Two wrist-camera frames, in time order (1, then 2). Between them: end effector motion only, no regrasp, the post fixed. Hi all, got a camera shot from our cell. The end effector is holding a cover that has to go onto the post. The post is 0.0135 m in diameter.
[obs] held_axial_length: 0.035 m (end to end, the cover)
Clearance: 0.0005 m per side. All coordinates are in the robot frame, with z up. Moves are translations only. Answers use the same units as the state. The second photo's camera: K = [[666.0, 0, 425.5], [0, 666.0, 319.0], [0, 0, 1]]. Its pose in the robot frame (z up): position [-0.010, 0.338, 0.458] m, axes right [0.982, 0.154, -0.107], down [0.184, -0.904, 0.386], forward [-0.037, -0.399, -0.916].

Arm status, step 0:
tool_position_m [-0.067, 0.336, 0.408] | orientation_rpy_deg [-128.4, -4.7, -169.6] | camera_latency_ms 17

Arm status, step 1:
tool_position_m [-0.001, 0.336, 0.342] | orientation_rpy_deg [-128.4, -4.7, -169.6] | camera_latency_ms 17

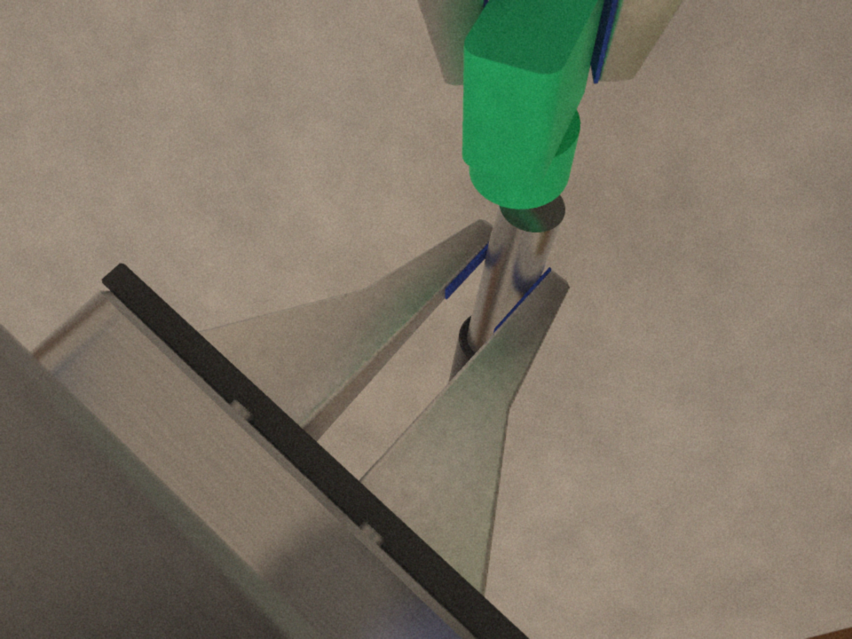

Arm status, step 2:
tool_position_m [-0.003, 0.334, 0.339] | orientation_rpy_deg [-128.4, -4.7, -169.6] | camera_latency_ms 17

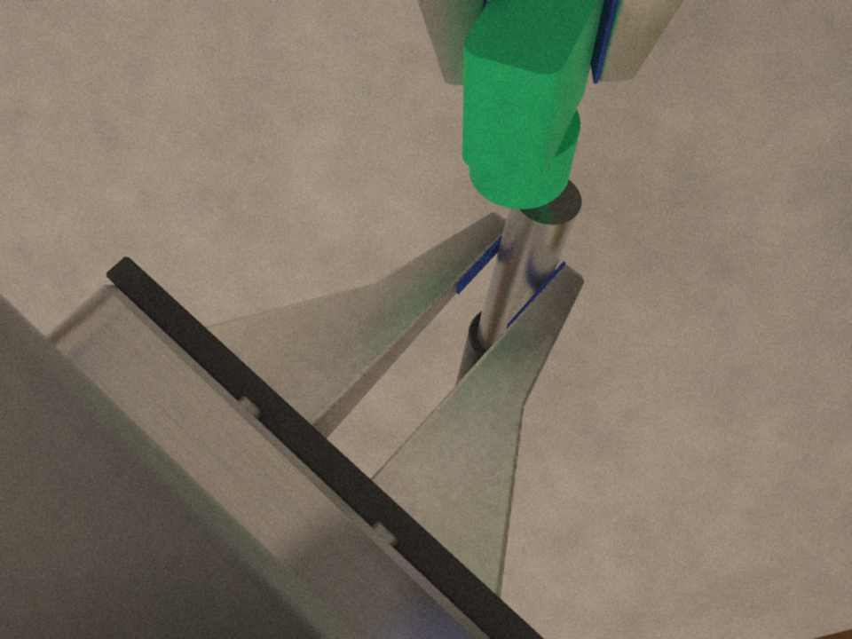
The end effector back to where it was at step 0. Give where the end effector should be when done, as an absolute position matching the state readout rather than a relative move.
[-0.067, 0.336, 0.408]

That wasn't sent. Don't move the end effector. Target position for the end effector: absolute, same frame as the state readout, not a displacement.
[-0.003, 0.334, 0.339]
